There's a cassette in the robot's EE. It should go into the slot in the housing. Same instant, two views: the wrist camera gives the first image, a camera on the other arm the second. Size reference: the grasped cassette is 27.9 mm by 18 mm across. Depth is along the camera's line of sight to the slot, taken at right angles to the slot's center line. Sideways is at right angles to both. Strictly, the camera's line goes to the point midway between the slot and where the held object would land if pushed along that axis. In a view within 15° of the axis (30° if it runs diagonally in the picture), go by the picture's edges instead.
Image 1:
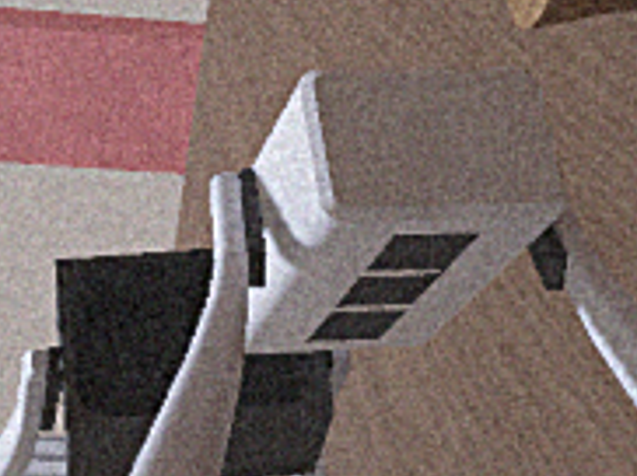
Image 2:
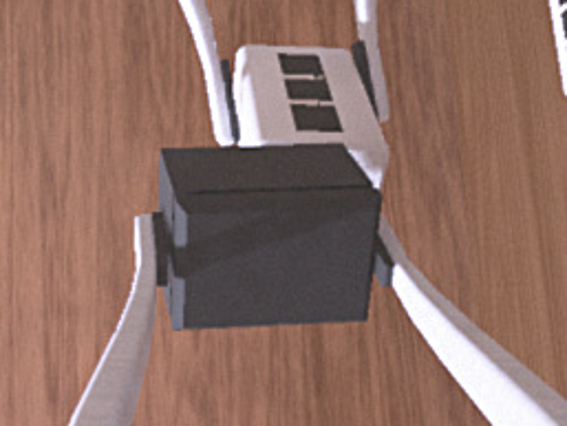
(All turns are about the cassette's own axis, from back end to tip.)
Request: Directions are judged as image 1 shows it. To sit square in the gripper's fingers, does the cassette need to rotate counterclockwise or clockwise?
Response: clockwise
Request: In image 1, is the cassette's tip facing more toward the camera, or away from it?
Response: away
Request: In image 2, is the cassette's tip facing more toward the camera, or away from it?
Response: toward
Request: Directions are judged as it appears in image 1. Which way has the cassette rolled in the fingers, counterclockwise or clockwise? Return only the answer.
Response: counterclockwise
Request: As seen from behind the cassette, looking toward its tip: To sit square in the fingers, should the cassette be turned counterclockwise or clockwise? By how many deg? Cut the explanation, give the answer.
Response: clockwise, 6.4°
